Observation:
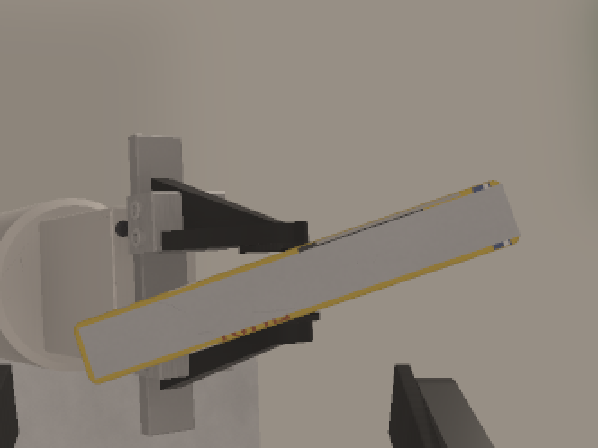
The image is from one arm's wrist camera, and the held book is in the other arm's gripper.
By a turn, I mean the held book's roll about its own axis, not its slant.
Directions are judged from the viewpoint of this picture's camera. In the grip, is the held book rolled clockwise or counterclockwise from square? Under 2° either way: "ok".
counterclockwise
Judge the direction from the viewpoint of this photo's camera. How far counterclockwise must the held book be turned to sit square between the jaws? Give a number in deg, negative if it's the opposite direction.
-16
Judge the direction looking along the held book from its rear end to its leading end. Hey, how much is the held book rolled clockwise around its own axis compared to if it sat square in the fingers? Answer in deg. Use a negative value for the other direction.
16
